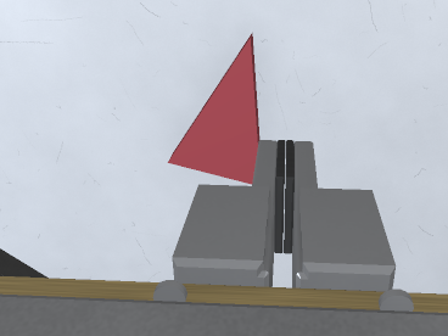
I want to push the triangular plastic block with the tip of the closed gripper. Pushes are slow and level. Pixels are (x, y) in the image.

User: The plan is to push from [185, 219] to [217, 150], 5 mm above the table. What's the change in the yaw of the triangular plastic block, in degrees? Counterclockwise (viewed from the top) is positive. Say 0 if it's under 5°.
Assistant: 0
